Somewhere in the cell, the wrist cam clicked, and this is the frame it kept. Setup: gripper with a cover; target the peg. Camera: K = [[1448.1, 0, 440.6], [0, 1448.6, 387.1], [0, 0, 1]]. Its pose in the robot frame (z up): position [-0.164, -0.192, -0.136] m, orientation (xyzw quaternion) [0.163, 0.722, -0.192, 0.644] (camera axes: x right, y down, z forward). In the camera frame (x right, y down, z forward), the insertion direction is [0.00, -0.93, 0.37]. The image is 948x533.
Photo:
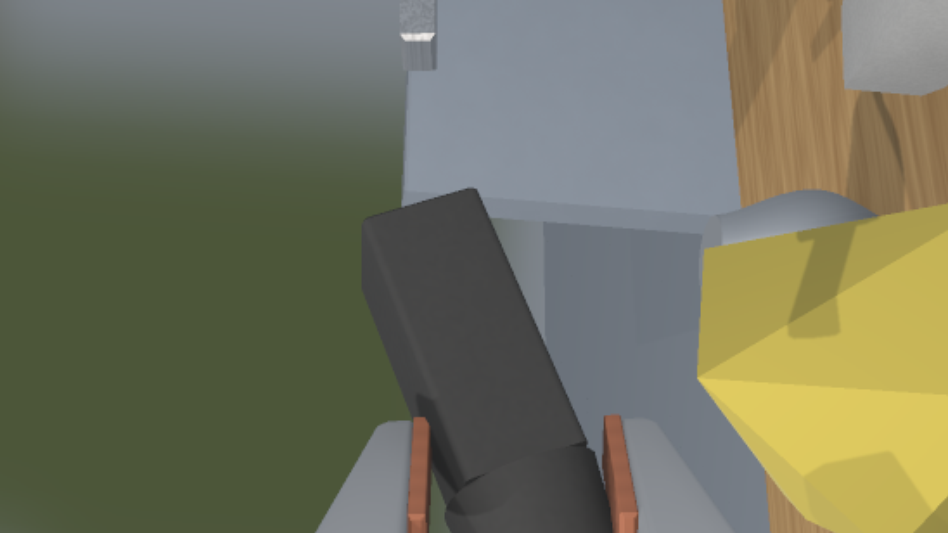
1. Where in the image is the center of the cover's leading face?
(416, 238)
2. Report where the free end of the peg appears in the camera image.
(418, 56)
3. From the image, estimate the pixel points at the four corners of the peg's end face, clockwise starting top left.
(405, 40), (430, 40), (432, 70), (407, 71)
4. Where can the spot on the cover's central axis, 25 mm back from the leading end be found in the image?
(520, 490)
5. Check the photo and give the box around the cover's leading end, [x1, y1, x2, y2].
[360, 183, 477, 289]
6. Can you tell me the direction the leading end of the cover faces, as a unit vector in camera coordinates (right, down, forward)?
[-0.35, -0.86, 0.37]
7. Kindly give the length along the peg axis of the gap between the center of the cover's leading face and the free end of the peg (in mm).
16.6 mm
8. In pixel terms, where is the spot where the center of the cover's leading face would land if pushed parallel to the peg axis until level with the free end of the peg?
(417, 78)
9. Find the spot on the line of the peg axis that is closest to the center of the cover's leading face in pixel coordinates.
(417, 219)
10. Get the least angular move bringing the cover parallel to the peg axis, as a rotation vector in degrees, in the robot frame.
[20, -3, -3]
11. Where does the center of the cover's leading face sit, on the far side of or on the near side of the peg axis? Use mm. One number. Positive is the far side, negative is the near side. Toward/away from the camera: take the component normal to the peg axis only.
3.6
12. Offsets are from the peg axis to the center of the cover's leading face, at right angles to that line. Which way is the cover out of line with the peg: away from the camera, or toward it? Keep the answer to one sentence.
It is out of line away from the camera.
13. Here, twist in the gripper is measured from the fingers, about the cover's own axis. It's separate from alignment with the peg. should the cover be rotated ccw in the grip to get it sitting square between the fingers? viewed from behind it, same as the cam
yes
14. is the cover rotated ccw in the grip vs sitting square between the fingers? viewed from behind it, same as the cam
no
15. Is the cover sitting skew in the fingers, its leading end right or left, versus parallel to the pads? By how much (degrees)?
Left, 20°
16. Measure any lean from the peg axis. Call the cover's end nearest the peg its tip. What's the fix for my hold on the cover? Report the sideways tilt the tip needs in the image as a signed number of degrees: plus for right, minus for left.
20°
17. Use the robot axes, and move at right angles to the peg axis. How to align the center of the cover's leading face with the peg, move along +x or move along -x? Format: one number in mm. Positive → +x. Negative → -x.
-3.5
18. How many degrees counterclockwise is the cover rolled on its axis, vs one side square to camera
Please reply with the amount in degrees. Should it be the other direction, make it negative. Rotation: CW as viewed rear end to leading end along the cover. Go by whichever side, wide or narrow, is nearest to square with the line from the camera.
-13
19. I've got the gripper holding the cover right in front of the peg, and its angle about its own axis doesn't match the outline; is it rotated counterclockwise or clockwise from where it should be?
It's rotated 5° clockwise from where it should be.
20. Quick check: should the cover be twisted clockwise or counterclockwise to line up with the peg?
counterclockwise
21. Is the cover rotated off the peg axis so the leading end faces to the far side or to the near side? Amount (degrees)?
Far side, 2°
